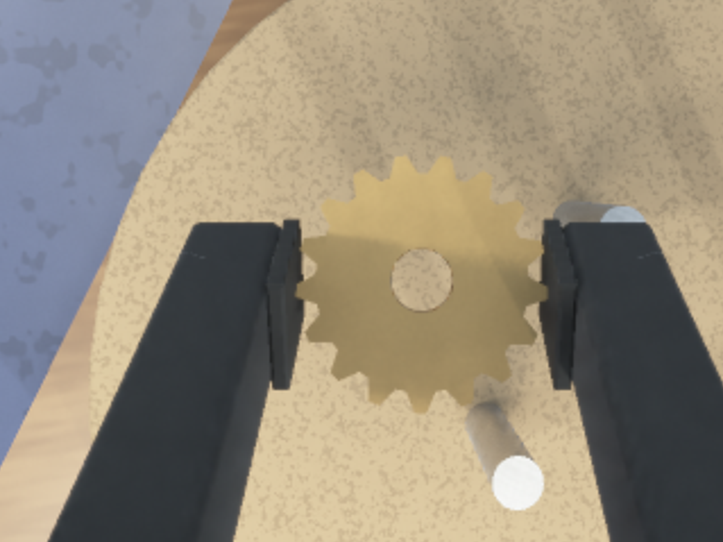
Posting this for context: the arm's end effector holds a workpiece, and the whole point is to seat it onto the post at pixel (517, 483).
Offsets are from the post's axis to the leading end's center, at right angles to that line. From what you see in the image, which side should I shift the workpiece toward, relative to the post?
The right
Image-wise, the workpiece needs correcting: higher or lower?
Lower
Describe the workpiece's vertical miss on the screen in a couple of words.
Too far up
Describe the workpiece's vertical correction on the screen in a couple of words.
Move it down
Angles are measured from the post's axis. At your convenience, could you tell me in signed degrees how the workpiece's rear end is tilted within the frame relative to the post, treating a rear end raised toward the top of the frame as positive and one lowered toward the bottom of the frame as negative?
+5°
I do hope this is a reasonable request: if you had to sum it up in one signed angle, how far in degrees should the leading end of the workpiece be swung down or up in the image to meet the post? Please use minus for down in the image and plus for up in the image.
+5°
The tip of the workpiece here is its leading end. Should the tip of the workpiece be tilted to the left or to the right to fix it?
The tip should be tilted to the left.
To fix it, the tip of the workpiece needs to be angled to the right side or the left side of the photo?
It needs to be angled to the left side.
